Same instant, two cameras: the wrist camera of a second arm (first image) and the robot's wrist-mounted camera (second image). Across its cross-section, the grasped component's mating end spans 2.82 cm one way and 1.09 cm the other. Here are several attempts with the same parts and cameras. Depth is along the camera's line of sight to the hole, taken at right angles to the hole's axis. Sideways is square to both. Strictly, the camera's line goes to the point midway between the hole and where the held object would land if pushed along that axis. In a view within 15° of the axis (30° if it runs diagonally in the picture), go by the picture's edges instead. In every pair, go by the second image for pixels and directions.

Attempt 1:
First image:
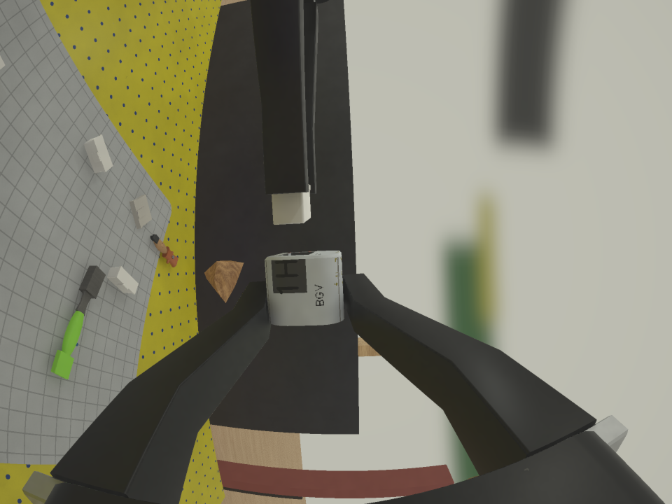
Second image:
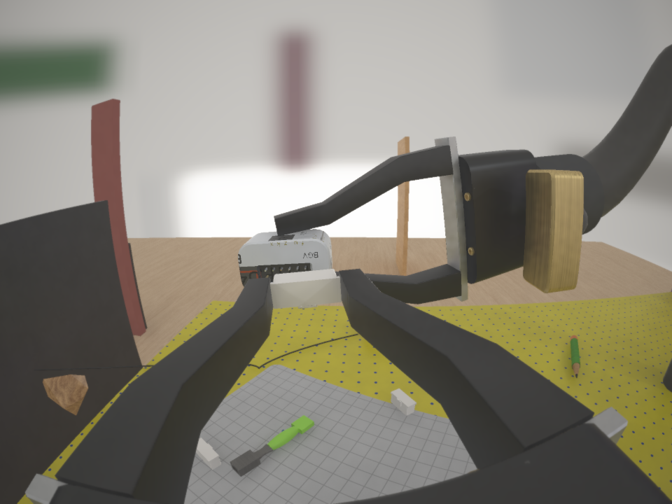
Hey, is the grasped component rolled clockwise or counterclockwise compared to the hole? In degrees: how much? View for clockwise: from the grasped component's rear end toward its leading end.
0 degrees
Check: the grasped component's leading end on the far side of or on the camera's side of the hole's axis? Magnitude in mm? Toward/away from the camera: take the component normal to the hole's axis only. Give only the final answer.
5.2 mm to the camera's side
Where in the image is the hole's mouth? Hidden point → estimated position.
[284, 274]
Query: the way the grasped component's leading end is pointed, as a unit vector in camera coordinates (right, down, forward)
[-0.13, -0.25, 0.96]
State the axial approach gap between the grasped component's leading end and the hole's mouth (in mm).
13.1

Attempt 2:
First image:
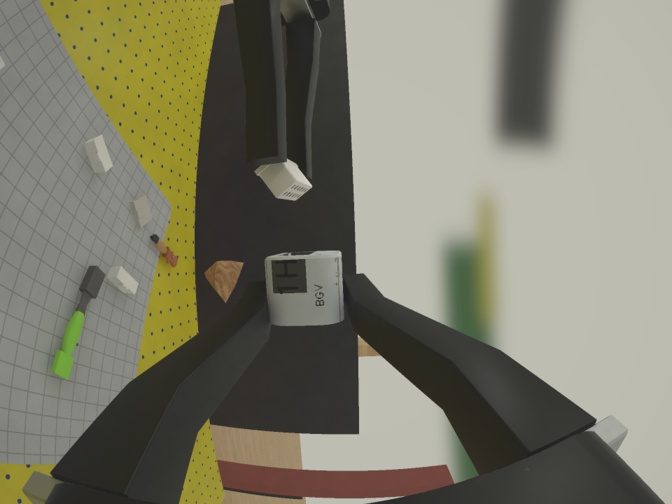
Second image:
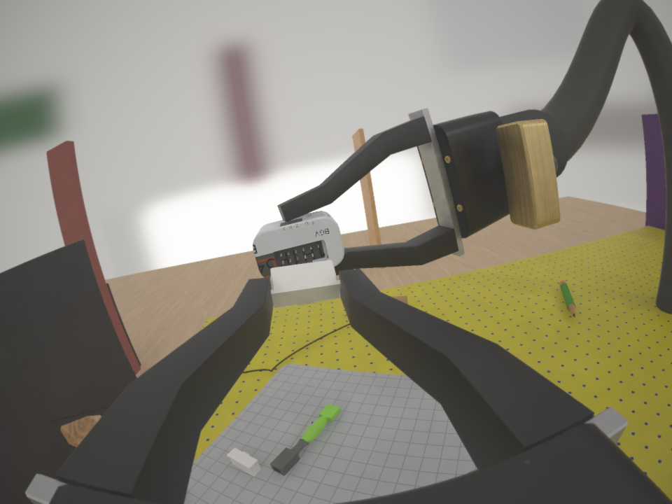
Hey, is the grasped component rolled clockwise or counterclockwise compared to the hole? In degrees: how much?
9 degrees clockwise
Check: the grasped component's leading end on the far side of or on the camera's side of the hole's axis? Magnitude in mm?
0.0 mm
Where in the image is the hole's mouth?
[300, 255]
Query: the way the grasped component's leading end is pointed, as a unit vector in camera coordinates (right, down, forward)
[-0.21, -0.75, 0.63]
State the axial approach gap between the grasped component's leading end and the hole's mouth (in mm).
26.3

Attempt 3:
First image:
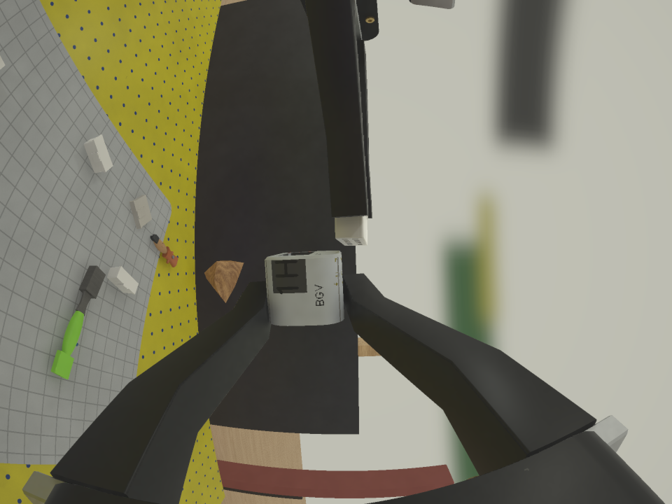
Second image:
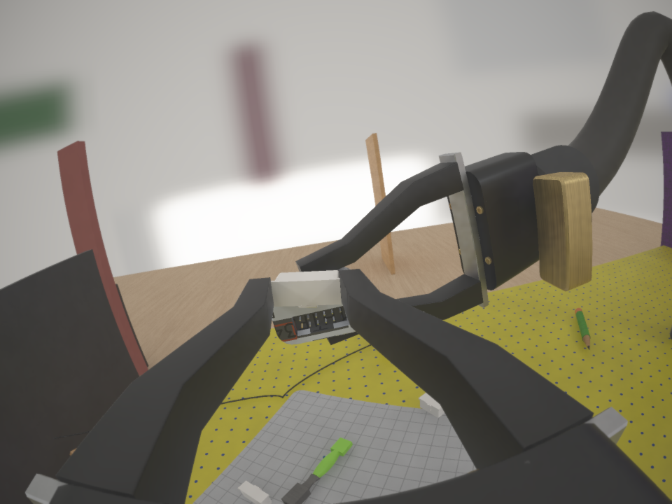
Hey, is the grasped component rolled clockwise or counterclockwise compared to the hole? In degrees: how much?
8 degrees clockwise
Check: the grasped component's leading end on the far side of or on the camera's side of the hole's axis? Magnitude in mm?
22.6 mm to the camera's side
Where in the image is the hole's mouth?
[321, 321]
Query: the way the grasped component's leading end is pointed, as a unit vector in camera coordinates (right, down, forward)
[0.04, -0.24, 0.97]
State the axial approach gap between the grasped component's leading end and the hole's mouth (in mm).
3.8

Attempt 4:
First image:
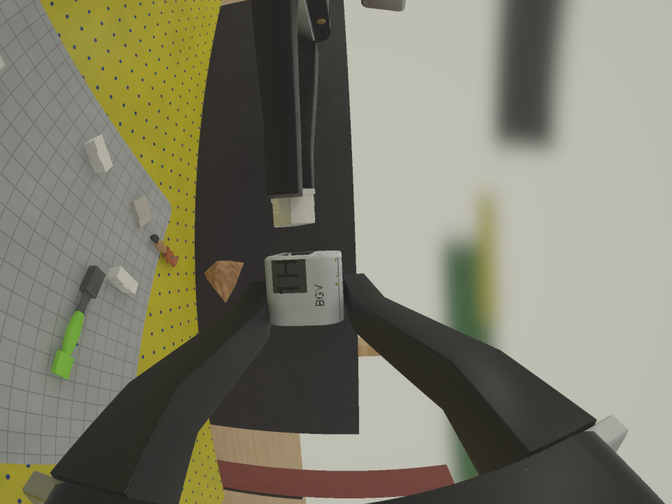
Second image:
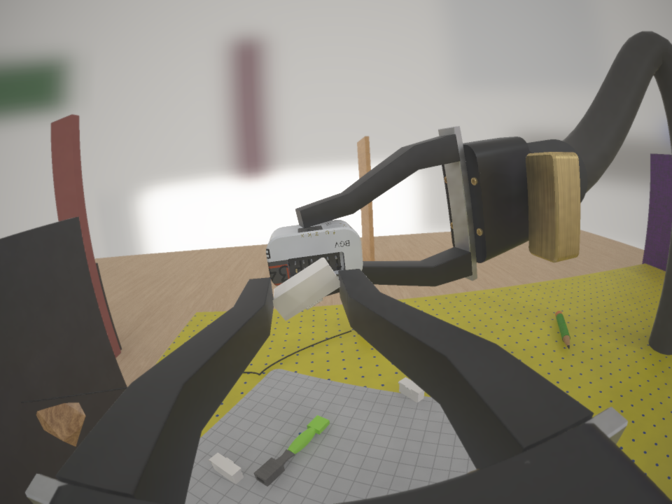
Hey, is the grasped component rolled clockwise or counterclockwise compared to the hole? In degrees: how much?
26 degrees counterclockwise
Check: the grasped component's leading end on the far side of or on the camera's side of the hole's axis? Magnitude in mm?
2.8 mm to the far side
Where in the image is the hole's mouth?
[316, 266]
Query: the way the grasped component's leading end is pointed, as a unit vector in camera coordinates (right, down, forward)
[-0.15, -0.27, 0.95]
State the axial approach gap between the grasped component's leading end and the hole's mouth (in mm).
12.4

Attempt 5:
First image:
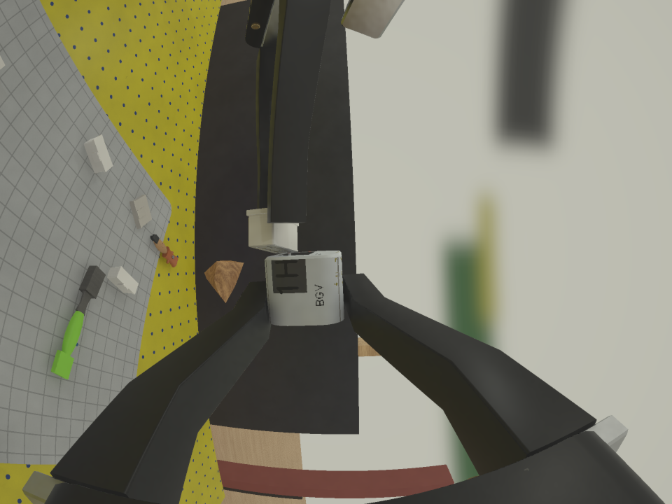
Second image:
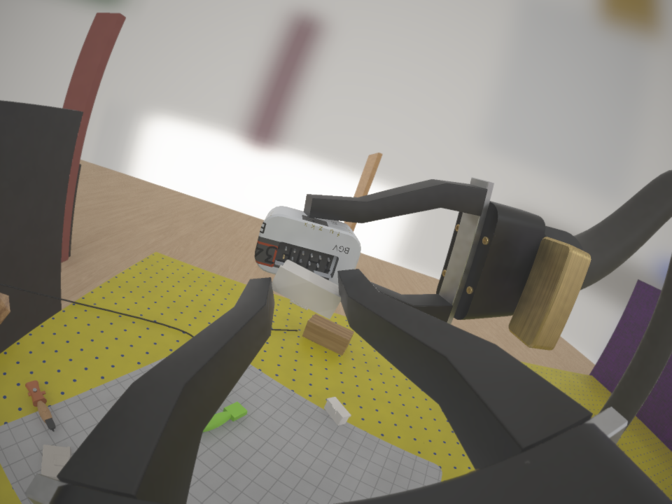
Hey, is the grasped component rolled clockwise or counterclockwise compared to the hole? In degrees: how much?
11 degrees clockwise
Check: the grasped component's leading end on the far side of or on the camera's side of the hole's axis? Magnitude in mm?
10.1 mm to the far side
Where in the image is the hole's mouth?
[306, 260]
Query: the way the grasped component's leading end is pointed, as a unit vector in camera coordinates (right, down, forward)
[0.03, -0.25, 0.97]
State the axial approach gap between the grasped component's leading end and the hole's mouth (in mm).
2.2

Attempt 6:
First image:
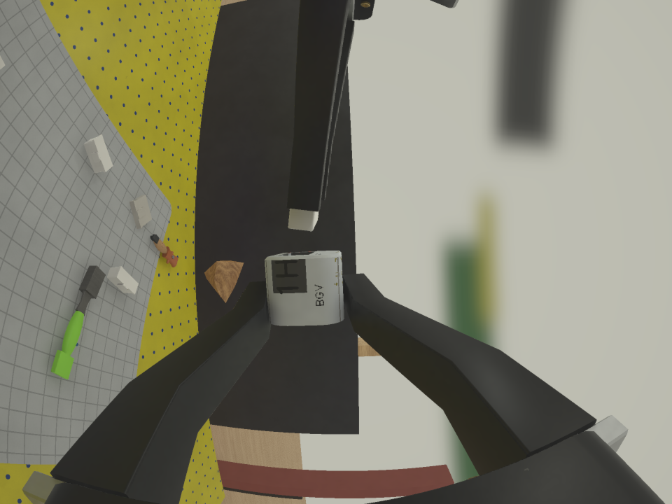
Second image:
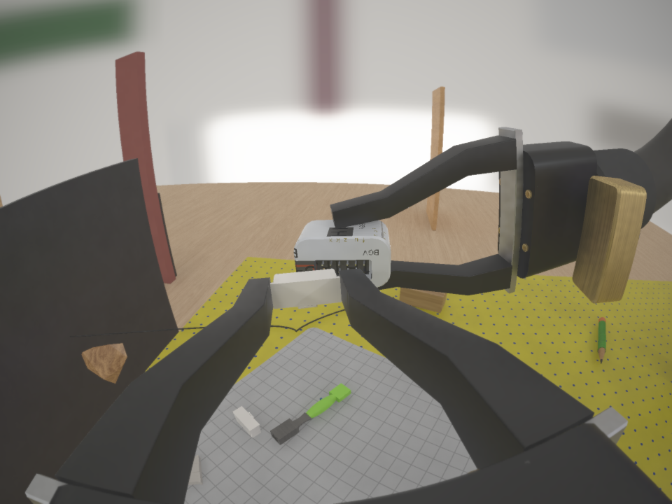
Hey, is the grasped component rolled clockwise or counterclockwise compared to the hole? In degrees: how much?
0 degrees
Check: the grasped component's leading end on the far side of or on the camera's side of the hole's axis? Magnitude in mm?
4.1 mm to the far side
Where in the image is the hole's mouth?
[342, 270]
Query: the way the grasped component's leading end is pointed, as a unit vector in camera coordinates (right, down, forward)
[-0.13, -0.25, 0.96]
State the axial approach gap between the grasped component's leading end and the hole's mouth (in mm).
13.3
